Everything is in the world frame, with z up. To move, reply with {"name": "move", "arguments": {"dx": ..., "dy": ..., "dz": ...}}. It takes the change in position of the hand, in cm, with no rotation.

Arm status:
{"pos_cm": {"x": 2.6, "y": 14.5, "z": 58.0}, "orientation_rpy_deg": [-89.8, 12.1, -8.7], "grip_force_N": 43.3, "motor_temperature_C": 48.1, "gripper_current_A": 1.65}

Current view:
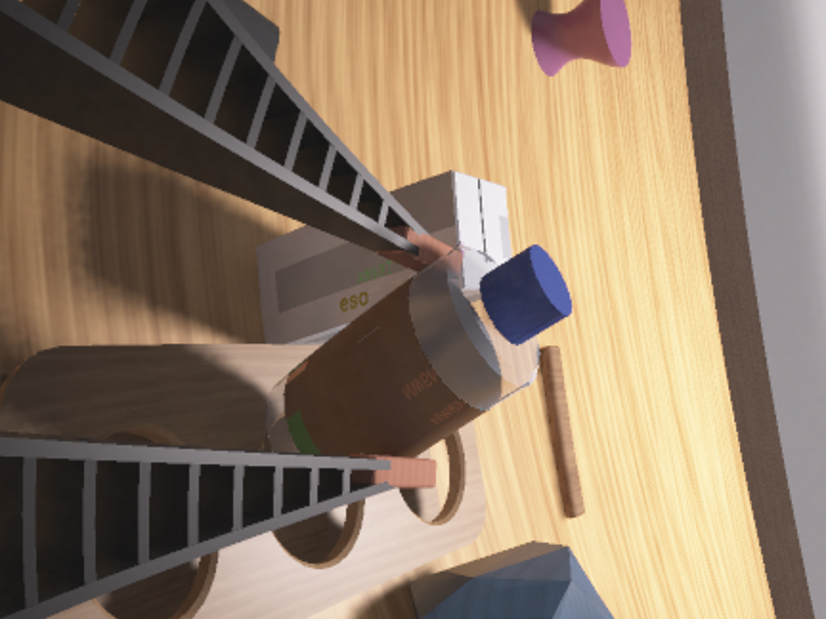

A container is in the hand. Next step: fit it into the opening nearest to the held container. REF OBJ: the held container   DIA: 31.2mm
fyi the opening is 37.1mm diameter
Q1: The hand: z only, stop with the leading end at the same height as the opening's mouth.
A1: {"name": "move", "arguments": {"dx": 0.0, "dy": 0.0, "dz": -1.3}}
